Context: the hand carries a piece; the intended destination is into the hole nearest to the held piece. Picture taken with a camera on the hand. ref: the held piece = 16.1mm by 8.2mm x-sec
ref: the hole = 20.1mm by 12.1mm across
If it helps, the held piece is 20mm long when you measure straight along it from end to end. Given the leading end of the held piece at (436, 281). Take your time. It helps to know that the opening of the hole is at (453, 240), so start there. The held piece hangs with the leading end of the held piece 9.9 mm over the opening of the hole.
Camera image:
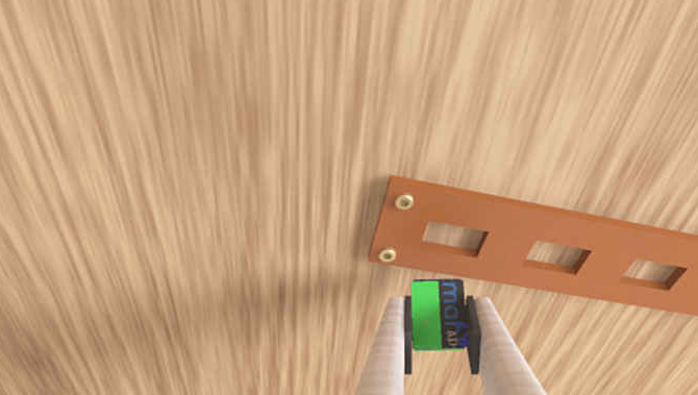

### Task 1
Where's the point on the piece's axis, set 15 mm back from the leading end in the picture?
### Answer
(439, 331)

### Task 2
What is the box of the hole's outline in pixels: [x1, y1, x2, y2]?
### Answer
[419, 220, 489, 257]

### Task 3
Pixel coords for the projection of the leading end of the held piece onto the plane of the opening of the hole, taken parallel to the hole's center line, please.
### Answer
(434, 259)

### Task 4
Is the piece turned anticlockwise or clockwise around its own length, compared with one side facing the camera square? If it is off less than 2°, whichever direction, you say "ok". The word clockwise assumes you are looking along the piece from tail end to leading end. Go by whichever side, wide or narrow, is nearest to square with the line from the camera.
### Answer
clockwise

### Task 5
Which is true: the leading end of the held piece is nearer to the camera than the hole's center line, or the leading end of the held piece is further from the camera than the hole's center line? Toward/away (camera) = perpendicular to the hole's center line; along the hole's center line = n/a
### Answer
further

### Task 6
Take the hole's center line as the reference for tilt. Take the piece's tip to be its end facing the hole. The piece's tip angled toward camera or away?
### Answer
toward

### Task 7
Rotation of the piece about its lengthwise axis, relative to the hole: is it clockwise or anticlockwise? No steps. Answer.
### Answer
anticlockwise

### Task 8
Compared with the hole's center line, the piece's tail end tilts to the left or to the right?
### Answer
left

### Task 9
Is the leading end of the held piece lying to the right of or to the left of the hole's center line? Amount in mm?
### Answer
7 mm left
